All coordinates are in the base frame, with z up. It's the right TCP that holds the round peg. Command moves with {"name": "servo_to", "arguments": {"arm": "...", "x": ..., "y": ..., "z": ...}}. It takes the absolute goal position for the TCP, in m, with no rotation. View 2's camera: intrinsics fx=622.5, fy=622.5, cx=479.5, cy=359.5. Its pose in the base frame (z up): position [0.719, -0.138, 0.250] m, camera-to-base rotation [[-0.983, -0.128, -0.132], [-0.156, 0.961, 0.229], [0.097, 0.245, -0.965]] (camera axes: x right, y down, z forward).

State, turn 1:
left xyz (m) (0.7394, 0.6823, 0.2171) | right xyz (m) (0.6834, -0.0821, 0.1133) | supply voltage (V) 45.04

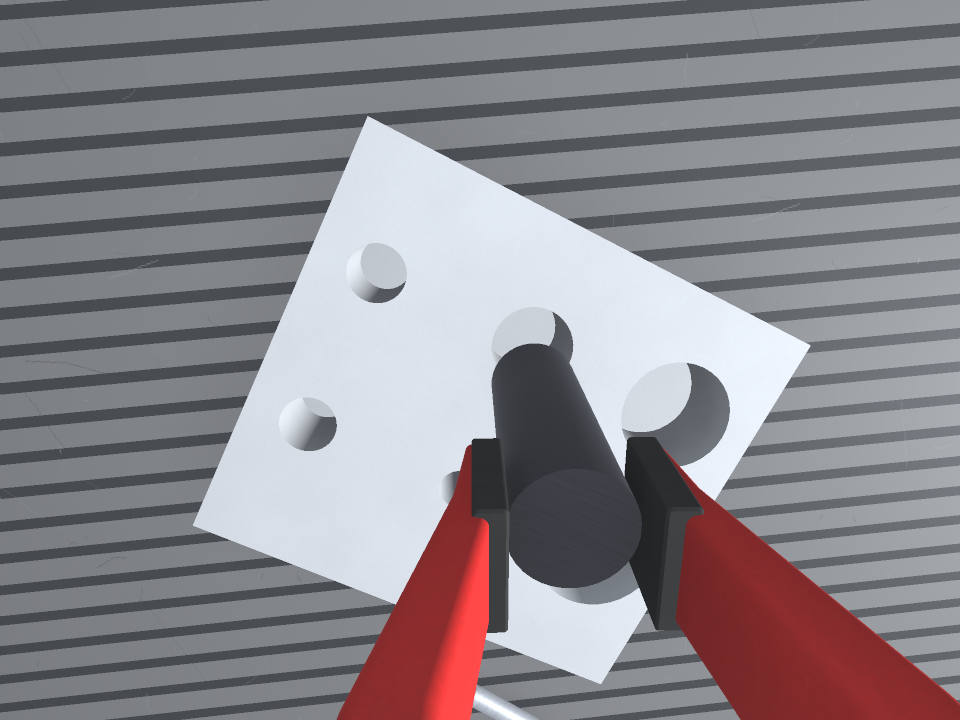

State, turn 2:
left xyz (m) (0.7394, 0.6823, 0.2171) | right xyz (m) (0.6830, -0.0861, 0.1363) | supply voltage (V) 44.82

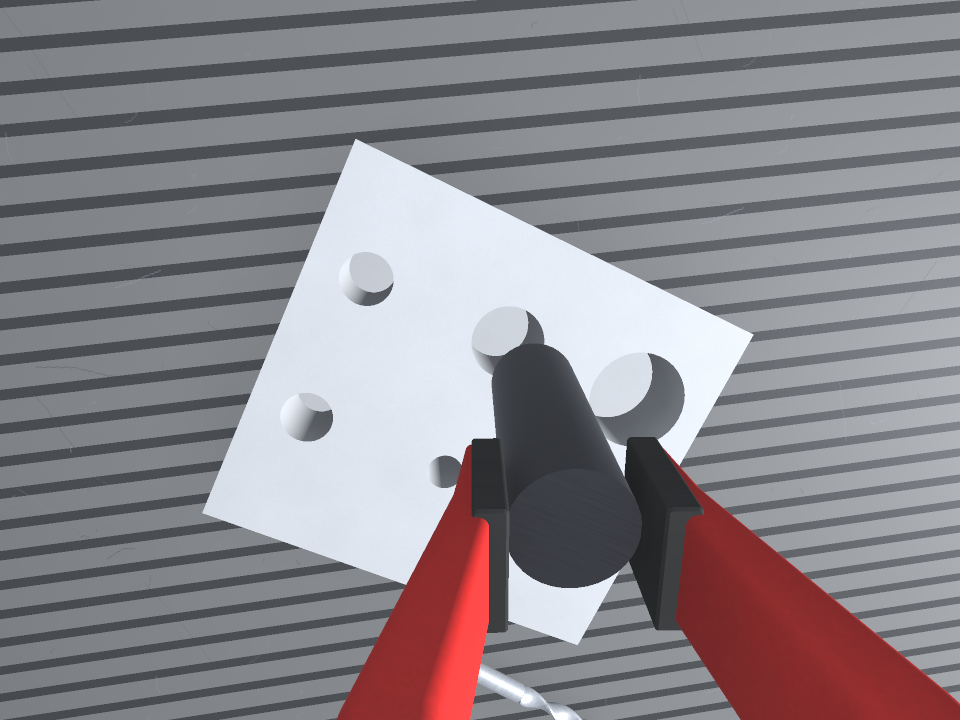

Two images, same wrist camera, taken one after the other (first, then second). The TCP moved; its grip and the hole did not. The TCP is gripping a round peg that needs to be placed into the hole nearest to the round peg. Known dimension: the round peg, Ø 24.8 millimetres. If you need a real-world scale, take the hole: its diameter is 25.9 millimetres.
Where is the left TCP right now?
(0.7394, 0.6823, 0.2171)
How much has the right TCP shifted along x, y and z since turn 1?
(-0.0004, -0.0040, 0.0230)
